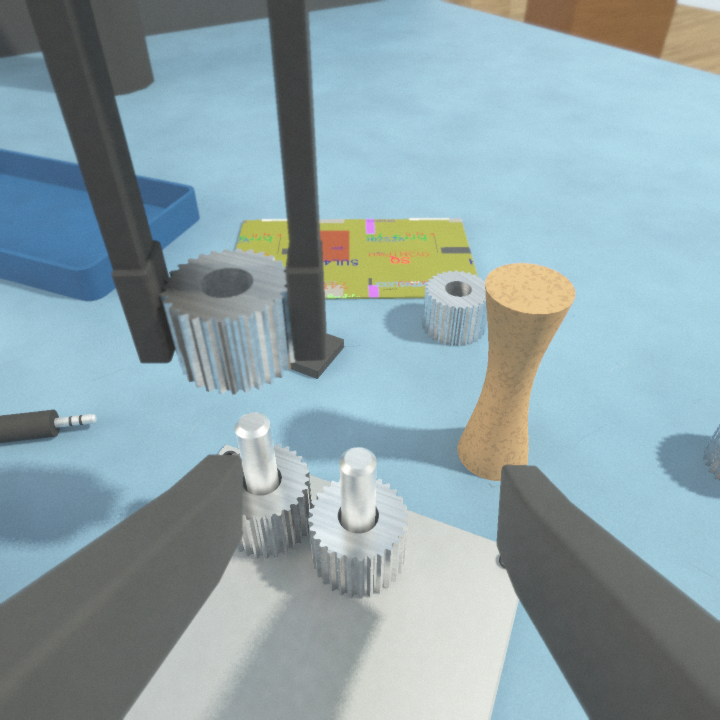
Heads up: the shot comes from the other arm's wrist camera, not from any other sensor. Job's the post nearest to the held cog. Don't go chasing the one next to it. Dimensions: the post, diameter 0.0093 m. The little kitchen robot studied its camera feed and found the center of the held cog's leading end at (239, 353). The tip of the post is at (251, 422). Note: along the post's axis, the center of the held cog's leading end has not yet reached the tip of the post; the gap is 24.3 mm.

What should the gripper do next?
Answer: It's lined up and straight, so push it straight on.
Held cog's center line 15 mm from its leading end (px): (230, 302)
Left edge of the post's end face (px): (239, 424)
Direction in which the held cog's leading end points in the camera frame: [0.00, 0.75, 0.66]
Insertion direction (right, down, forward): [0.00, 0.75, 0.66]
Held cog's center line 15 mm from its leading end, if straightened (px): (230, 302)
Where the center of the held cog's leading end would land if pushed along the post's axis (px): (251, 422)
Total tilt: 0°
